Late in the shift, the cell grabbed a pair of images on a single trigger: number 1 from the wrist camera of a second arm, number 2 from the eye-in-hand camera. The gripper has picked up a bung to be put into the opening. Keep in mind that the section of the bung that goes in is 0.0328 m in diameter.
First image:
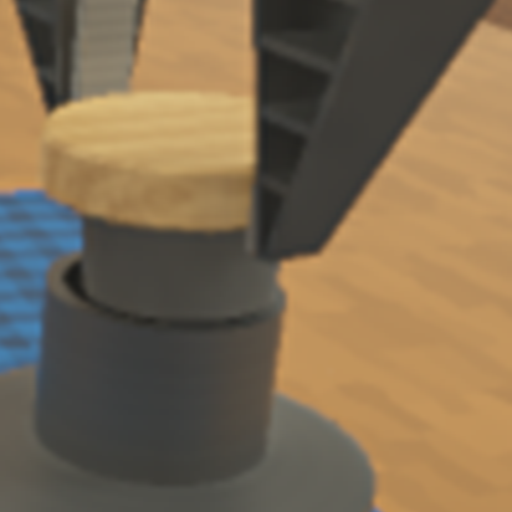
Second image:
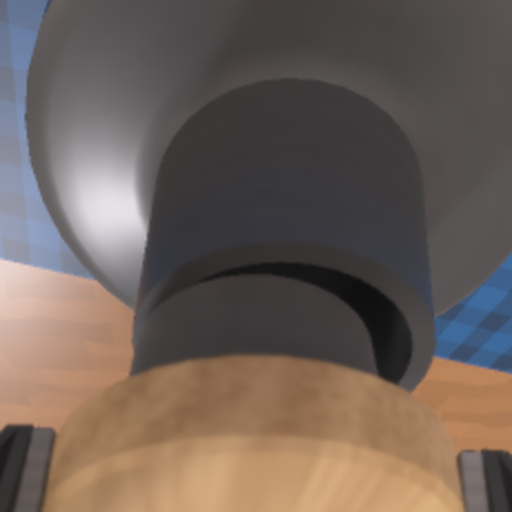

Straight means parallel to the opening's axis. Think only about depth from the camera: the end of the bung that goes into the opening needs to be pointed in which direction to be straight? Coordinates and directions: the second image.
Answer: Toward the camera
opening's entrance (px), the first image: (165,285)
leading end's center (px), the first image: (180,286)
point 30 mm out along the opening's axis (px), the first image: (185,105)
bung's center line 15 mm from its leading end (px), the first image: (184,196)
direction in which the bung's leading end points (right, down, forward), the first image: [-0.03, 0.93, 0.36]
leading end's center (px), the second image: (253,365)
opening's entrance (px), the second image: (281,360)
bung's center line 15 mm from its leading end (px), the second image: (252,465)
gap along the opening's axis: 0.0010 m
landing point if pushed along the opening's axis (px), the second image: (253,359)
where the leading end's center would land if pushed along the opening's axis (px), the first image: (179,292)
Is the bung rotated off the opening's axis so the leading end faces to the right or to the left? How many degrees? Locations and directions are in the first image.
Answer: 3.2° right
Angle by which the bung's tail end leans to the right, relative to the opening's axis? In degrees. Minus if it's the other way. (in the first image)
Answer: -3.2
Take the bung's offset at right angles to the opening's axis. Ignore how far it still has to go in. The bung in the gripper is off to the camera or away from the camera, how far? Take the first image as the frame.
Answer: To the camera, 2.8 mm.
